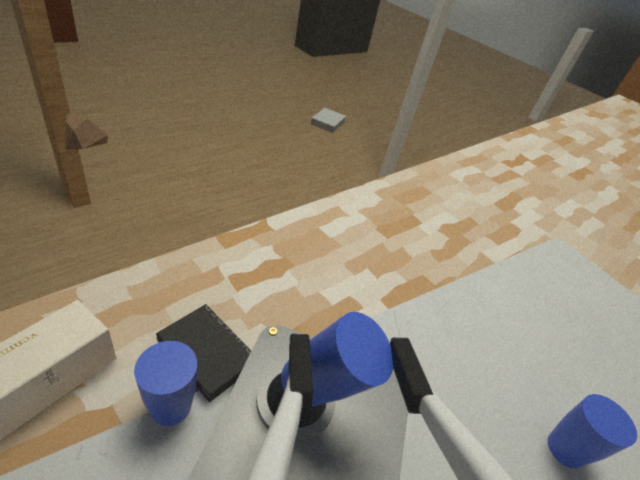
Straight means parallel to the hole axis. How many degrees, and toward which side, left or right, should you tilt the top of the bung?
27 degrees, left
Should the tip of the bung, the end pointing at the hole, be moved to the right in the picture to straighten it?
Yes
